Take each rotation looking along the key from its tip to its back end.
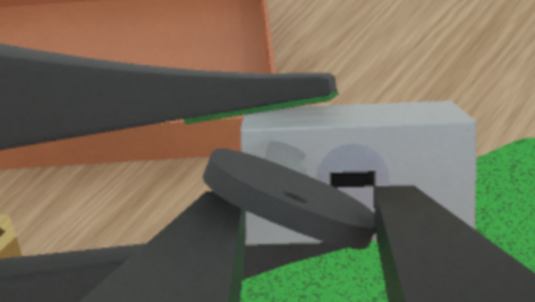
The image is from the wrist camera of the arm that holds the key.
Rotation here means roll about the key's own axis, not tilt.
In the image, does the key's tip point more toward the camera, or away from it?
Away
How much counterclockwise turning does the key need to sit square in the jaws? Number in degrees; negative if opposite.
-24.0
